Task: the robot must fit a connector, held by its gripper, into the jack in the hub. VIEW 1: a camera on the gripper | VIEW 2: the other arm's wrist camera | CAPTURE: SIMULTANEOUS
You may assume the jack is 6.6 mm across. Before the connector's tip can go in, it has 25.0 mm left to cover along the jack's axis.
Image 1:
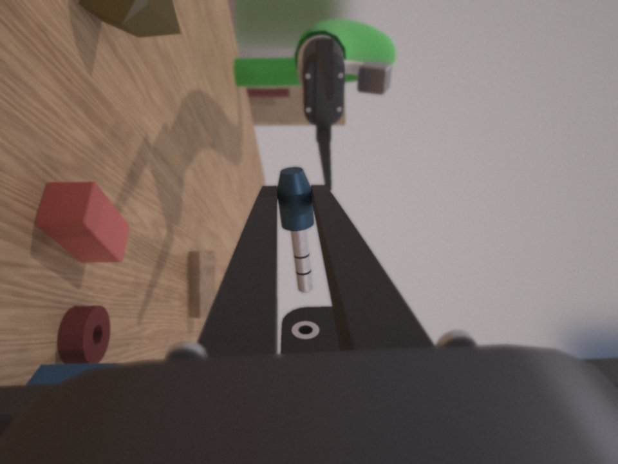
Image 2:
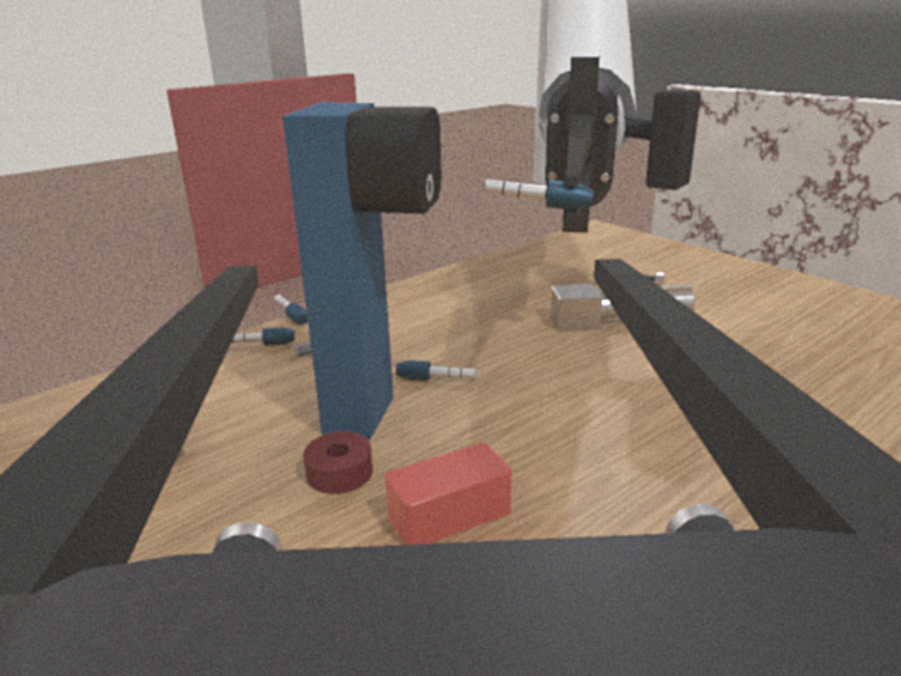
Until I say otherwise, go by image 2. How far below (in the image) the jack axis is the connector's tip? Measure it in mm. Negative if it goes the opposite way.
-1
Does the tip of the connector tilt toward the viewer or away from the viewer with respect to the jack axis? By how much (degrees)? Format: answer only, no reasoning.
3° toward
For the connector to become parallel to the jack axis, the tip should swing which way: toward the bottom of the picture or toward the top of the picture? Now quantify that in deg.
5° down
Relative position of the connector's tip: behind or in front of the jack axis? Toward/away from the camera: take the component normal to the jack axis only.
behind
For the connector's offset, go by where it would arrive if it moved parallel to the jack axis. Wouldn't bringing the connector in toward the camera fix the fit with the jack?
Yes
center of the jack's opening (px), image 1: [305, 329]
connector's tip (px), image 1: [305, 289]
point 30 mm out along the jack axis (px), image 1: [305, 271]
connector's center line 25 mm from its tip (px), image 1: [299, 235]
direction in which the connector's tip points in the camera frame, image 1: [0.10, 0.89, 0.44]
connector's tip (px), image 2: [484, 186]
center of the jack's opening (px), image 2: [429, 187]
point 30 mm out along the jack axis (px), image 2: [492, 189]
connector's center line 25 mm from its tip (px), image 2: [536, 192]
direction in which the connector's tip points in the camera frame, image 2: [-0.98, -0.15, 0.13]
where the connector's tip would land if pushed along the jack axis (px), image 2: [432, 184]
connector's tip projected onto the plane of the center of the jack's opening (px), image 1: [305, 338]
